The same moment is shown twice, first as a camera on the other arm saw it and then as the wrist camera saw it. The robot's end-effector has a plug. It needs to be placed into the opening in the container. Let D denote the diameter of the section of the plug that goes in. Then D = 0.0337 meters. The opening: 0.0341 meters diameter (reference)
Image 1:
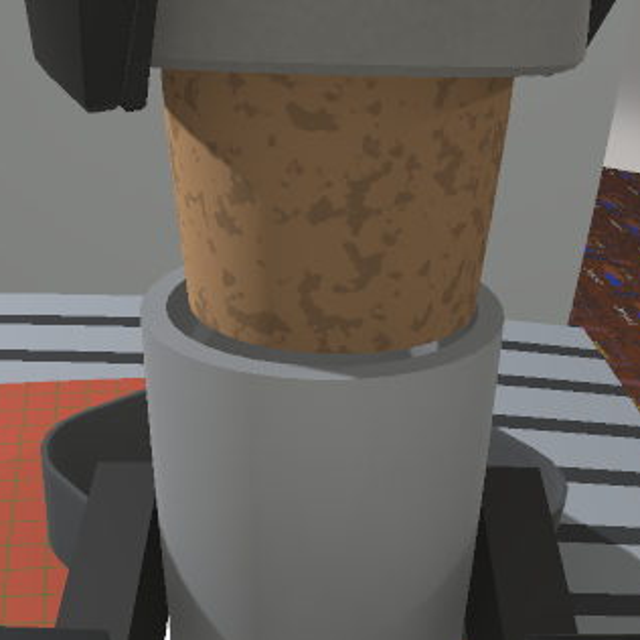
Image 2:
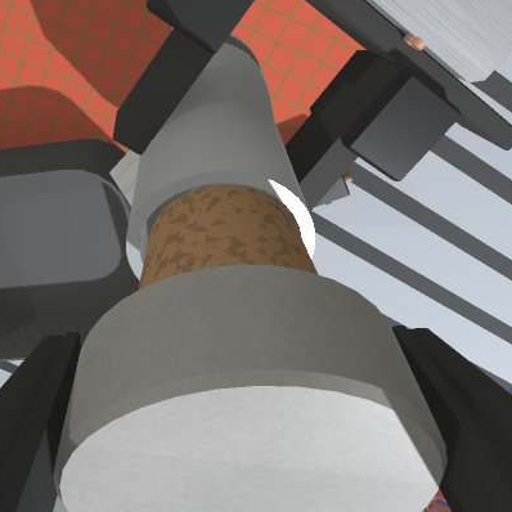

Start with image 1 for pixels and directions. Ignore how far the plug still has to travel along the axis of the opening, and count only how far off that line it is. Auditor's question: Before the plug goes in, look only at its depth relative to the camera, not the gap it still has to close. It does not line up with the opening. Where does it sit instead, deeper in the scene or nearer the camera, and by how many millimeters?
Nearer the camera, 2 mm
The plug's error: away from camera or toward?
Toward the camera.
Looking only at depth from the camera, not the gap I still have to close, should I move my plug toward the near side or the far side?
Toward the far side.
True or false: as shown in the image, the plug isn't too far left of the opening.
True
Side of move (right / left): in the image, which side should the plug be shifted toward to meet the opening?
Left
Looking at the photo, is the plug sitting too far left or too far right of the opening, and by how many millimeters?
Too far right, 1 mm
